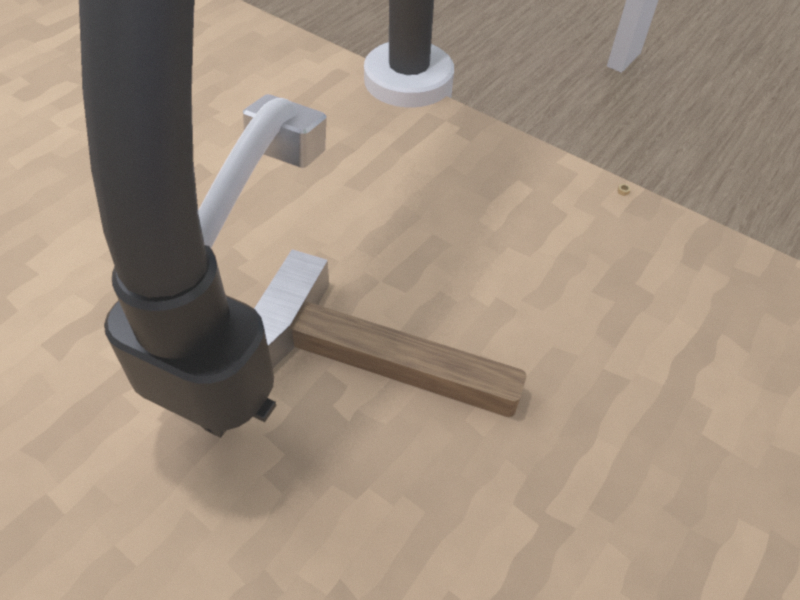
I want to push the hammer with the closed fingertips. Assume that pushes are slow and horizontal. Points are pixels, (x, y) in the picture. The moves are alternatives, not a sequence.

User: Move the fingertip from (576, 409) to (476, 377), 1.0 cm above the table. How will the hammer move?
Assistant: It slides along with almost no turn.

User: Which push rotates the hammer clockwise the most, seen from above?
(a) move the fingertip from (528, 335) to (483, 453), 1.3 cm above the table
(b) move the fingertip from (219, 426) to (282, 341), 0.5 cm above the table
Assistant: (a)

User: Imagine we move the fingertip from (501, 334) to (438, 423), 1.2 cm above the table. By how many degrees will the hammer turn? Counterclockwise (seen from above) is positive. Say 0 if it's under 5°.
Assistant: -26

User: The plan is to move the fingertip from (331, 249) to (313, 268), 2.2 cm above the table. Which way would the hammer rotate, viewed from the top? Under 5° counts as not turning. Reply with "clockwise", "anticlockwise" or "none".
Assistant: none
